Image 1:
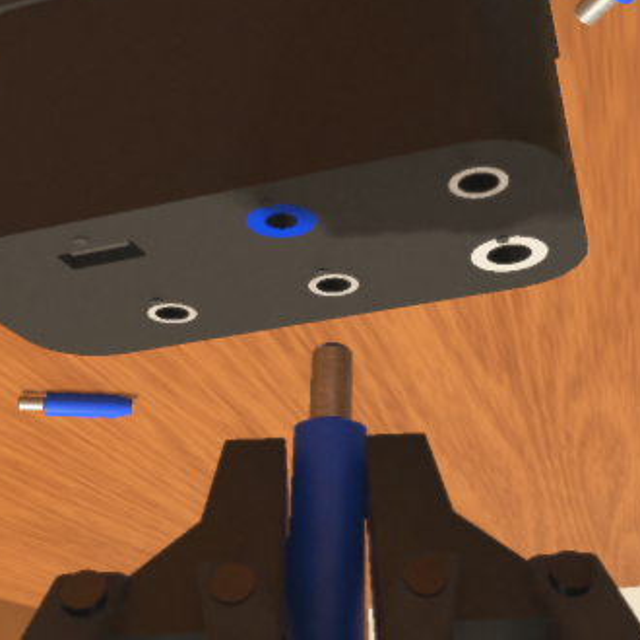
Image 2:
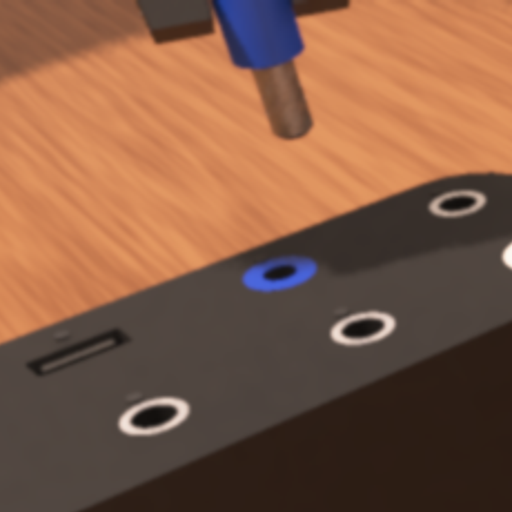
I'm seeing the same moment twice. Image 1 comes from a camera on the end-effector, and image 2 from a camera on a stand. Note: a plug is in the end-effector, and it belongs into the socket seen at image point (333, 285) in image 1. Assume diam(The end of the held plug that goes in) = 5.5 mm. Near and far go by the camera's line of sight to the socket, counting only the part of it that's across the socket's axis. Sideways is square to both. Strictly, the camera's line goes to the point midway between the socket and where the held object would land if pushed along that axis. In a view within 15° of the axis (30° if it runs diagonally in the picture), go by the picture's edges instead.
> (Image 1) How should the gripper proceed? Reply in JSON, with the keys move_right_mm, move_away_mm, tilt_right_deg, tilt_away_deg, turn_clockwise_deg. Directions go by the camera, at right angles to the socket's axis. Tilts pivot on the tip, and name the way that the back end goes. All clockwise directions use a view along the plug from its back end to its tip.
{"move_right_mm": 0.4, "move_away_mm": 21.5, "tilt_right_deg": 3, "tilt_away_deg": 0, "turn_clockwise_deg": 0}
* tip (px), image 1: (332, 347)
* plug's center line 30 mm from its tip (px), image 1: (325, 588)
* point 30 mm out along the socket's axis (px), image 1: (339, 472)
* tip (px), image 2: (295, 133)
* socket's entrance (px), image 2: (363, 328)
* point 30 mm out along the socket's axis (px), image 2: (306, 109)
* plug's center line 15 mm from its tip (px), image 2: (258, 24)
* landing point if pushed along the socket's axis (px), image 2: (329, 263)
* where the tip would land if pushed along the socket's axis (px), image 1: (328, 221)

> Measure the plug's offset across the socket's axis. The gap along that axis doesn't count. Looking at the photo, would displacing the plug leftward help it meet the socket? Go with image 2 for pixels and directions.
No
